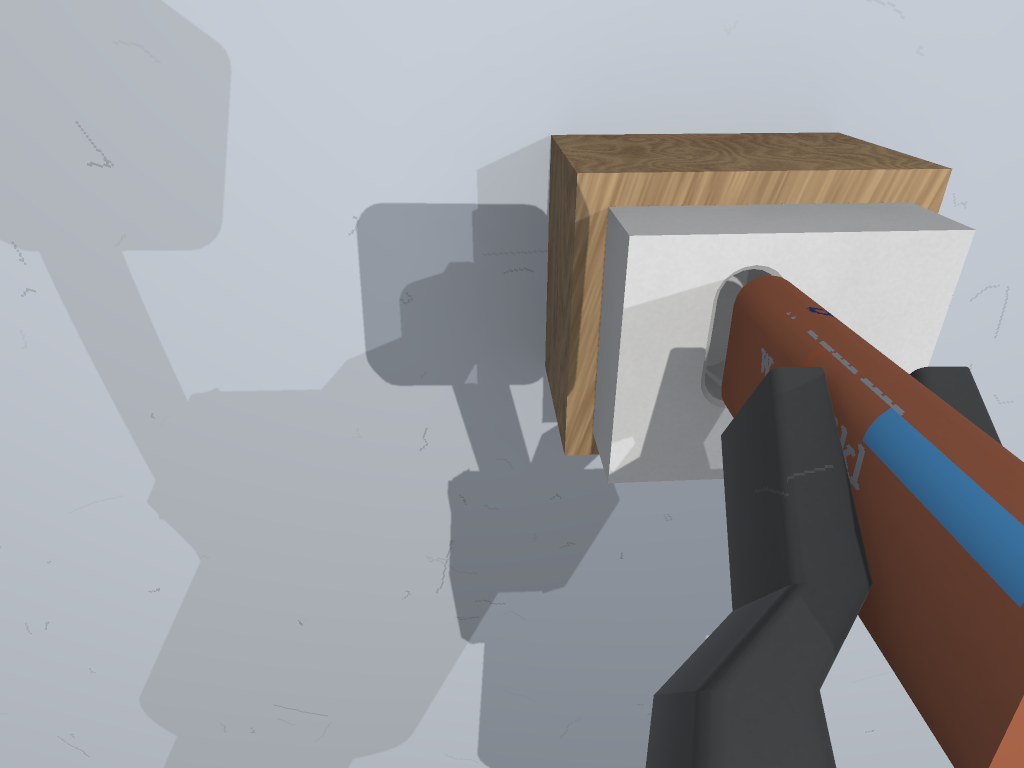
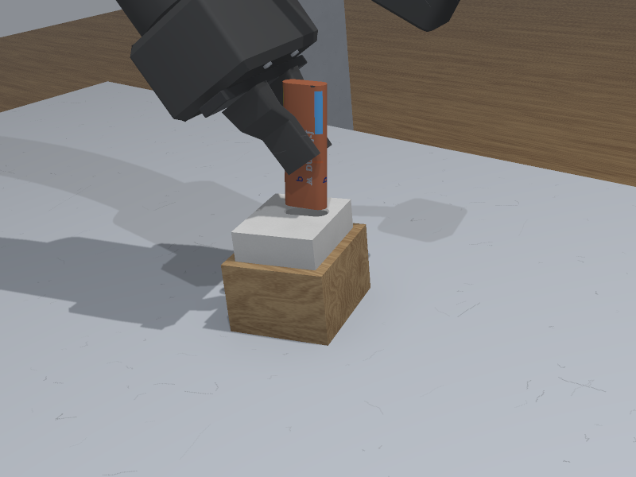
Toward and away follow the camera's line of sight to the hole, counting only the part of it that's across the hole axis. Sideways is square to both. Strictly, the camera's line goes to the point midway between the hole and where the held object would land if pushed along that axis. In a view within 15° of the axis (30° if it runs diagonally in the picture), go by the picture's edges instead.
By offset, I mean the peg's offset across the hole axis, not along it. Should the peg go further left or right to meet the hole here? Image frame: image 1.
left

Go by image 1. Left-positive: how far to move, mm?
1.1 mm

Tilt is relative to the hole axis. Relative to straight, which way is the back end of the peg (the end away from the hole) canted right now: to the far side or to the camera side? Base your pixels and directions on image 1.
Camera side

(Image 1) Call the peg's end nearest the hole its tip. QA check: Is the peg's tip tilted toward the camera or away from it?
The tip is tilted 5.0° away from the camera.

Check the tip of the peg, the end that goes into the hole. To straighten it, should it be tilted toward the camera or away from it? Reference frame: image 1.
Toward the camera
